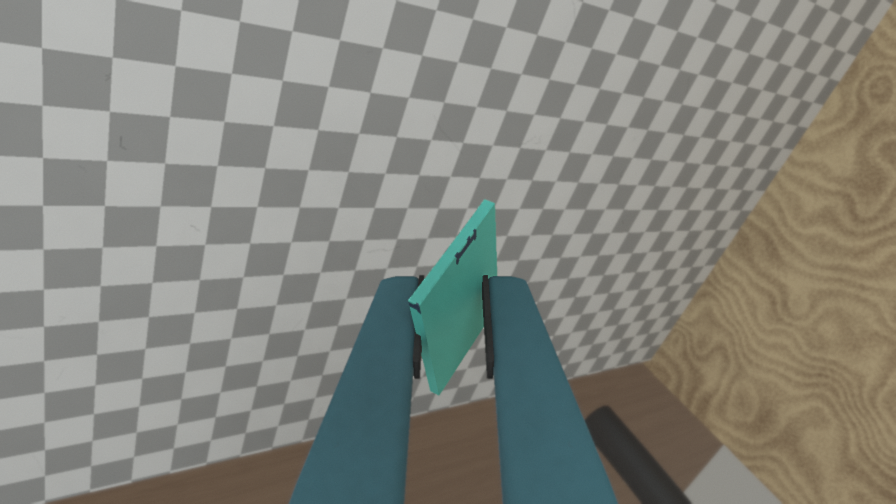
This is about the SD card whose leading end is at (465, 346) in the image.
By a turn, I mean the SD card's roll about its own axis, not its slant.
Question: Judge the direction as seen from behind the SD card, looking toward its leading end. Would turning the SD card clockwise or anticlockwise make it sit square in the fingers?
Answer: Anticlockwise
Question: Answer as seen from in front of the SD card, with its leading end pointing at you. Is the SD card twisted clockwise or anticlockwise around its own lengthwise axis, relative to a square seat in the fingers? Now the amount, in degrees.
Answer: Anticlockwise, 31 deg
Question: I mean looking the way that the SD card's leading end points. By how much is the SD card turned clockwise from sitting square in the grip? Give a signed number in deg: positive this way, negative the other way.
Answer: 31
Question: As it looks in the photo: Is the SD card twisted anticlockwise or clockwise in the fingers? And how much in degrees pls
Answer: Clockwise, 31 deg
